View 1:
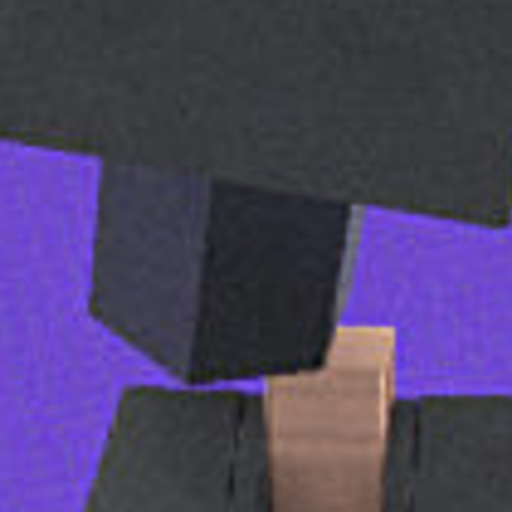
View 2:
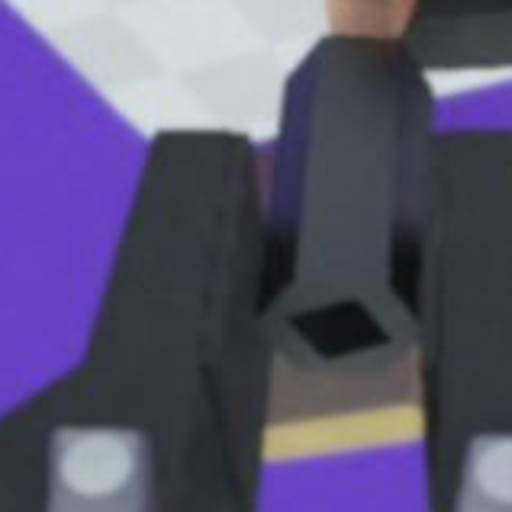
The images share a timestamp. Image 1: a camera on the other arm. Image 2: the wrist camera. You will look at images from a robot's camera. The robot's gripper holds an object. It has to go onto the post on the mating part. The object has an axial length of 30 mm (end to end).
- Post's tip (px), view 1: [331, 346]
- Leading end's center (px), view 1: [221, 305]
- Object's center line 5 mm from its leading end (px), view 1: [231, 228]
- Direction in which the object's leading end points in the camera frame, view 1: [-0.19, 0.76, 0.62]
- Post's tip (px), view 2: [358, 25]
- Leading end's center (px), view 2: [359, 81]
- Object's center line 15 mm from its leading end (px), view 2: [349, 198]
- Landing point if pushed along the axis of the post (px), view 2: [367, 63]
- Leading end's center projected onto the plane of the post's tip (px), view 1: [222, 346]
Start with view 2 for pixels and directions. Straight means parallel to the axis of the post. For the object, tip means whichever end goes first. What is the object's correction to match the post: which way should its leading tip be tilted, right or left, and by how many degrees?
Right, 13 degrees
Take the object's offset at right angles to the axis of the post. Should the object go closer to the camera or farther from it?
Closer
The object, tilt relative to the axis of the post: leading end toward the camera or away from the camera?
Away
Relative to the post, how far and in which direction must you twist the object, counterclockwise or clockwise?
Twist it 25° clockwise.
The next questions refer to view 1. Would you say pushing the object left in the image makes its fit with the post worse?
Yes
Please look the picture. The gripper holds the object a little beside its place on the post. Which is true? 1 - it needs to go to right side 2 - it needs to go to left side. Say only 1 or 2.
1
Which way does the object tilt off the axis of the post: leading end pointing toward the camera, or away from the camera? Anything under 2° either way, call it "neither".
Away
